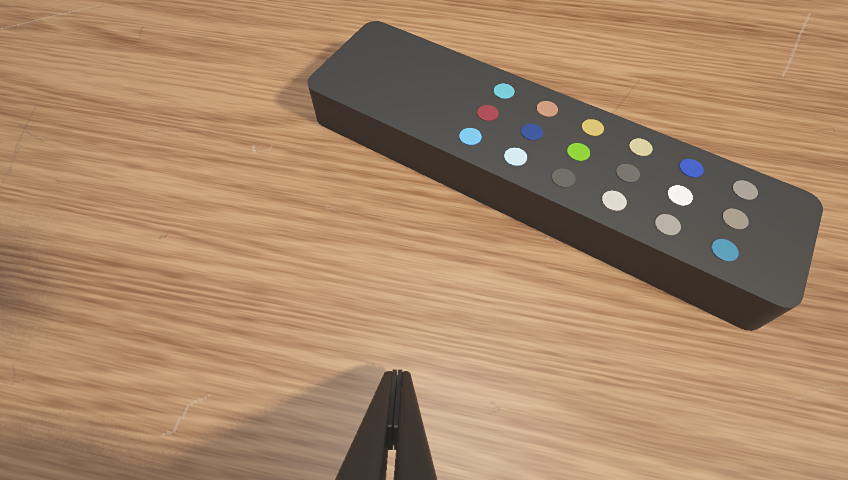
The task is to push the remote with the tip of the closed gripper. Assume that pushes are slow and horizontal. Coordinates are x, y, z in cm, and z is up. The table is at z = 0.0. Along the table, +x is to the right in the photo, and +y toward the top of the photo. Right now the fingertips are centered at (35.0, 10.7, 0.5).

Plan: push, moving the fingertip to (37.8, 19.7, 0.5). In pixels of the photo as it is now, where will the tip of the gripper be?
(481, 126)

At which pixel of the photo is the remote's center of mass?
(537, 154)

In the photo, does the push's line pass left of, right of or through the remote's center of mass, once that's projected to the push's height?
Left of it

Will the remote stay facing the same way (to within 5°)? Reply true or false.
false

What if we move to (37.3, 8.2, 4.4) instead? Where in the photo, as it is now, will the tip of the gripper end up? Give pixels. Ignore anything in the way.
(518, 473)

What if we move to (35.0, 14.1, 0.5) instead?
(400, 264)
